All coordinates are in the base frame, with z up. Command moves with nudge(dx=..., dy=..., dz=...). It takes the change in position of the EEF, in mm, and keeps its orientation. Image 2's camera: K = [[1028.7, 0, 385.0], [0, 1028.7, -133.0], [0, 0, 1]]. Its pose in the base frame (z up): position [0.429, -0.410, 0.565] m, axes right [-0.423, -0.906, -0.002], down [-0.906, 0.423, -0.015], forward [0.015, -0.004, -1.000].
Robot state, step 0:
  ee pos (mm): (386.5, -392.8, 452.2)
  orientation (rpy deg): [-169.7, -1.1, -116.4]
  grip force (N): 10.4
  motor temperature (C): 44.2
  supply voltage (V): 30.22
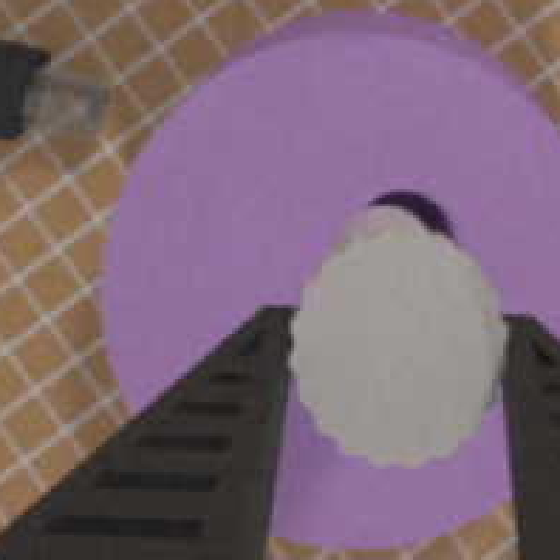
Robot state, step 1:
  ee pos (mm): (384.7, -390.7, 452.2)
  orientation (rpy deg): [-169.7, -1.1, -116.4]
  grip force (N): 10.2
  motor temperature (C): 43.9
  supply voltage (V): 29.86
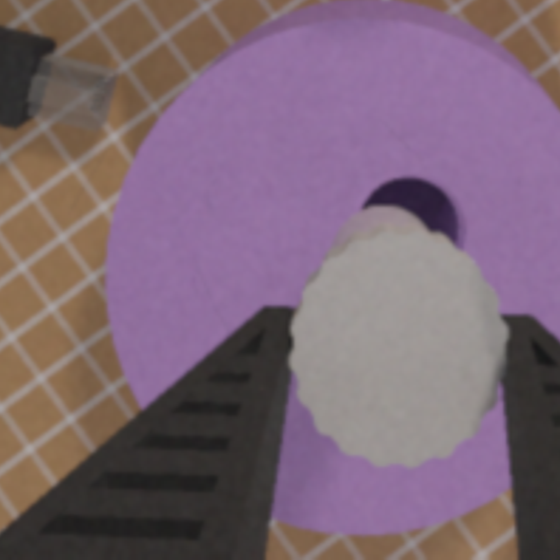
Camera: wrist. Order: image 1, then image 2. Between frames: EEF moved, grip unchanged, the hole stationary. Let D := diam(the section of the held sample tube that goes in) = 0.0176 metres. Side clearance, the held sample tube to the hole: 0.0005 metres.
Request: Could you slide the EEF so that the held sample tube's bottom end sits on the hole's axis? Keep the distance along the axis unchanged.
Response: nudge(dx=-3.5, dy=-3.4, dz=0.0)
